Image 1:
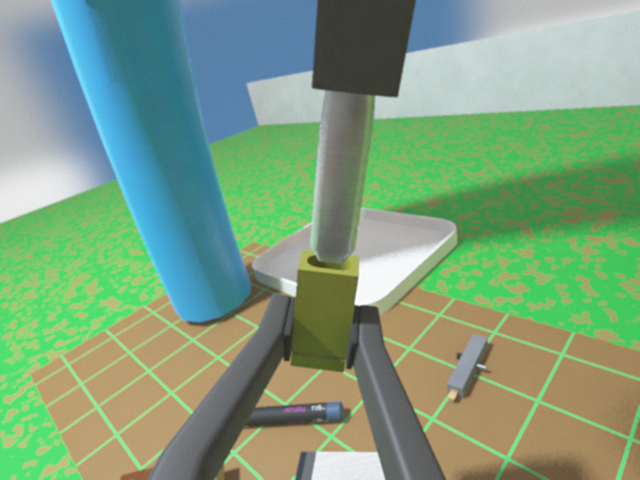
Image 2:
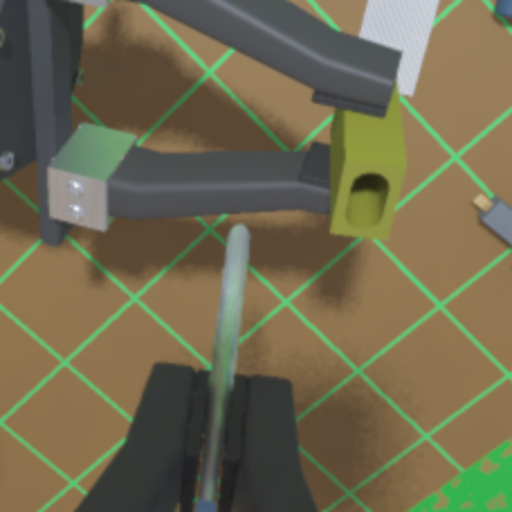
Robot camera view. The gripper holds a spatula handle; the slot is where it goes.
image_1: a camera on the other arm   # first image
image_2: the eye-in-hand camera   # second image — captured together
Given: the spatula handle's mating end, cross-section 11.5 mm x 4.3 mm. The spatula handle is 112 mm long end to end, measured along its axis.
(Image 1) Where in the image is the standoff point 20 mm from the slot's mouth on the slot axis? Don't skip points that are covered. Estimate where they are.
(335, 208)

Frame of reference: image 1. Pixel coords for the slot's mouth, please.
(329, 262)

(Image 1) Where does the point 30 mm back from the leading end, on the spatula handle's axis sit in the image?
(344, 146)

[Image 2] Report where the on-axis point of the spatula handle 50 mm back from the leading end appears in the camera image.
(215, 432)

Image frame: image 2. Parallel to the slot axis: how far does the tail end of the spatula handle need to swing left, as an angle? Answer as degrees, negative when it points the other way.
0

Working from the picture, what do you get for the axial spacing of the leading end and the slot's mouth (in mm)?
17 mm

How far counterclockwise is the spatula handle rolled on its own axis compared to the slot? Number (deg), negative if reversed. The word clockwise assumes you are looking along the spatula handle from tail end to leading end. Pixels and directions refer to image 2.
0

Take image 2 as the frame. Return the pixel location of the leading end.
(239, 237)

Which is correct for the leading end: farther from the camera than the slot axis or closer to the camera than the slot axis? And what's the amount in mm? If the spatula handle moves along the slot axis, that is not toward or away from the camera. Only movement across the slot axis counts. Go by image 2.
Closer, 3 mm

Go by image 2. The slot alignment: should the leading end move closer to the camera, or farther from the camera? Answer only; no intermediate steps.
Farther

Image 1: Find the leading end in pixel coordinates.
(331, 260)

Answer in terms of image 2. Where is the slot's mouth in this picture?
(367, 201)

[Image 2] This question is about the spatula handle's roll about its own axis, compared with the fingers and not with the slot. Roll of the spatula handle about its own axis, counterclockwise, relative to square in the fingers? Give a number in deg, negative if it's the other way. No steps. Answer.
0

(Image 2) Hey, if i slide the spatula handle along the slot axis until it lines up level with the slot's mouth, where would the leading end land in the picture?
(245, 187)

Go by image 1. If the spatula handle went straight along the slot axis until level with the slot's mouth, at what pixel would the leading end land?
(325, 312)

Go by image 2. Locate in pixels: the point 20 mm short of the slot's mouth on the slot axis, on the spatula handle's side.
(369, 261)

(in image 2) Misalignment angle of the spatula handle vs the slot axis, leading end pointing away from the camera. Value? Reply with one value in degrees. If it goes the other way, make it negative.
0

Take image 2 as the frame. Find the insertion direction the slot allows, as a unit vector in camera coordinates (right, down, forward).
[0.11, -0.64, 0.76]
